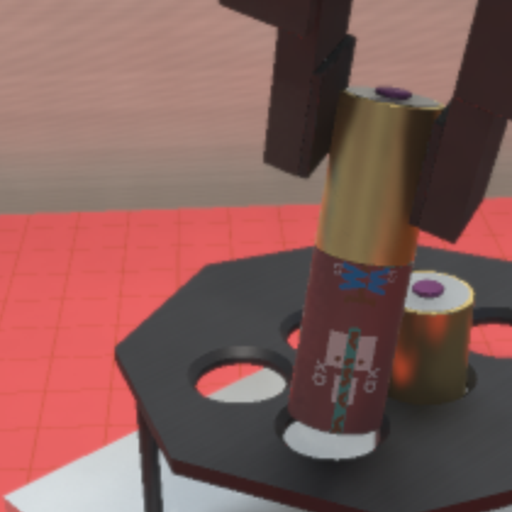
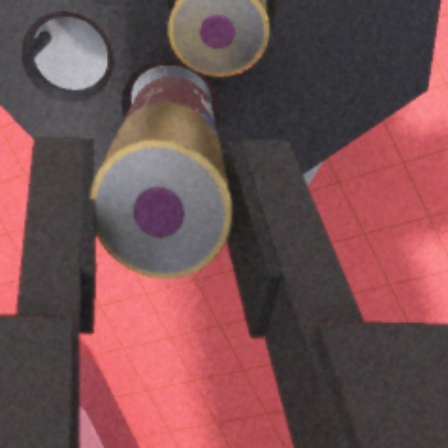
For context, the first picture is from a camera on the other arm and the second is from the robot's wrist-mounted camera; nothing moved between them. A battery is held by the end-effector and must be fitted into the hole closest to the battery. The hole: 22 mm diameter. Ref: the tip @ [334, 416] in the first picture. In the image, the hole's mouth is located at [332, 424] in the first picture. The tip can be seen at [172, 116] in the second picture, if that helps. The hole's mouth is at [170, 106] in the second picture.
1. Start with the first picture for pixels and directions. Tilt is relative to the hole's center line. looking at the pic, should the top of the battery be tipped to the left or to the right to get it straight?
left
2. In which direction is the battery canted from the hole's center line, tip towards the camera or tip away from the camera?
Towards
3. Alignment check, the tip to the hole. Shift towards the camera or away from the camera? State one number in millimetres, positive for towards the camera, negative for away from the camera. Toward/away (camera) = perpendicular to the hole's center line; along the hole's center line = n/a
-1
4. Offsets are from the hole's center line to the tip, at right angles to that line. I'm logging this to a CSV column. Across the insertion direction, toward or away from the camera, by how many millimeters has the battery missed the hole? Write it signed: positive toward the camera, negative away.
1
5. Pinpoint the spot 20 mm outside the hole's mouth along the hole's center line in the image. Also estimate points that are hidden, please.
[334, 347]
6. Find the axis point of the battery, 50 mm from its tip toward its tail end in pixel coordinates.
[374, 194]
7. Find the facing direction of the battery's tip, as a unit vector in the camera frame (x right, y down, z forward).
[-0.14, 0.92, 0.38]
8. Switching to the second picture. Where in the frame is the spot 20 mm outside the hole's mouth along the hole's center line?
[160, 140]
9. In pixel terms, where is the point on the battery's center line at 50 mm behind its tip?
[164, 171]
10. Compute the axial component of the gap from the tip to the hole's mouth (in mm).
3 mm
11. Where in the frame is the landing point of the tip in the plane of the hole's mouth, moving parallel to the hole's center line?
[173, 111]
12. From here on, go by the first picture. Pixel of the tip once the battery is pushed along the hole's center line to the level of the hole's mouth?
[333, 428]
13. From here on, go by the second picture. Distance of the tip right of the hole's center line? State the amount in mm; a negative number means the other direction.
1
